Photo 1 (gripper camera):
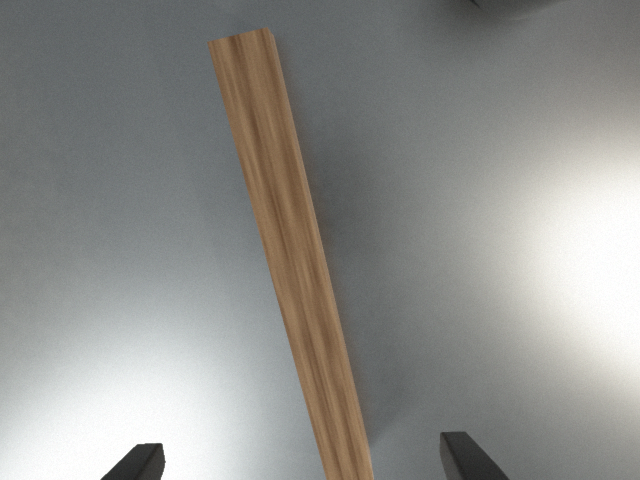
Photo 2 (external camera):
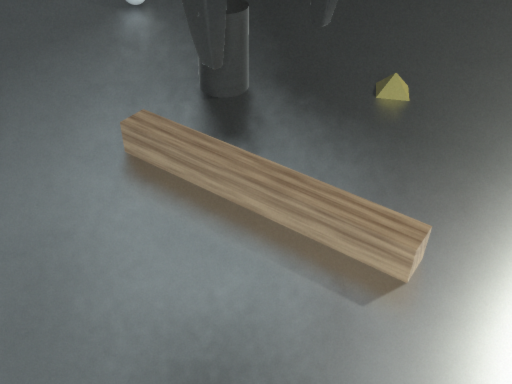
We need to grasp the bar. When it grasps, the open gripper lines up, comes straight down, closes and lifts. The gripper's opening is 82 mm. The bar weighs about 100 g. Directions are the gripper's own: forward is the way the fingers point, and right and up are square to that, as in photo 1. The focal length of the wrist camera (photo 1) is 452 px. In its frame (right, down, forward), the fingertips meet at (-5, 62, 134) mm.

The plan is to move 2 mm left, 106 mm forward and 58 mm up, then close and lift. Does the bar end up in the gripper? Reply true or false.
true

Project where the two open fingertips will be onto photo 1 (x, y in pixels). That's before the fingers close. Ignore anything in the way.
(214, 191) and (384, 184)

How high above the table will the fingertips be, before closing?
12 mm

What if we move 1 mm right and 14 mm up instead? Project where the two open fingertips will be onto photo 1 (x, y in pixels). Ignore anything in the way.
(161, 413) and (445, 402)

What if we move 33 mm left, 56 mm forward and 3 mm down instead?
(131, 361) and (327, 353)

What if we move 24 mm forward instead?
(187, 401) and (422, 392)
